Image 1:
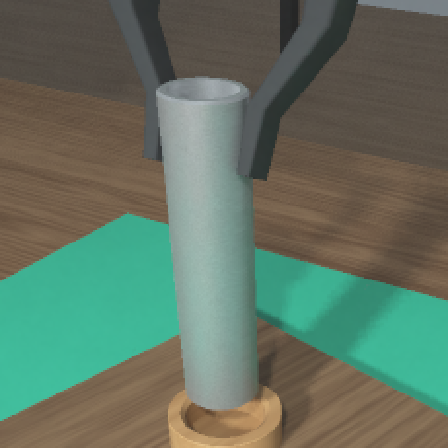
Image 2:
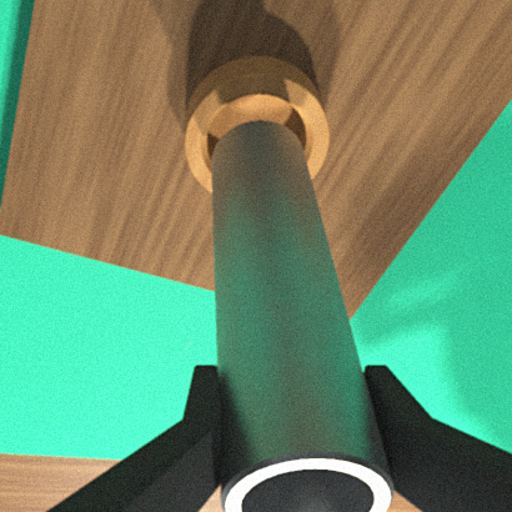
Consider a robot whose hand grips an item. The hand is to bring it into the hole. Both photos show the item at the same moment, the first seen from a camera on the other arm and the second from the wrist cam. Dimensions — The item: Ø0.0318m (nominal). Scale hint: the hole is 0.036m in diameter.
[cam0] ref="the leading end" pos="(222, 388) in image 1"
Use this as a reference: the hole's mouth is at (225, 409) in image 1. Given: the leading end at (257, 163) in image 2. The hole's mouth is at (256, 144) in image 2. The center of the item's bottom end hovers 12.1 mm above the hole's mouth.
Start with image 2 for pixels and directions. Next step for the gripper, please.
It's lined up and straight, so guide it straight in.

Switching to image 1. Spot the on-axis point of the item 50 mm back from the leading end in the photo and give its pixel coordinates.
(215, 286)

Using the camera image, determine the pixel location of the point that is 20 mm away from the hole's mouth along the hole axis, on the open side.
(222, 373)

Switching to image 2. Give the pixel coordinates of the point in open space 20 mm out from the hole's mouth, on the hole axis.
(261, 174)

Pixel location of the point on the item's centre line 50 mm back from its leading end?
(270, 253)

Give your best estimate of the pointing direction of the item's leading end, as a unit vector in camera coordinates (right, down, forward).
[0.00, -0.65, 0.76]

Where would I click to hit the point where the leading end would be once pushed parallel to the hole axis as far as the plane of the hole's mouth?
(255, 145)

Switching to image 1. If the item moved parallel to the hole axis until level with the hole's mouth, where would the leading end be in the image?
(223, 410)
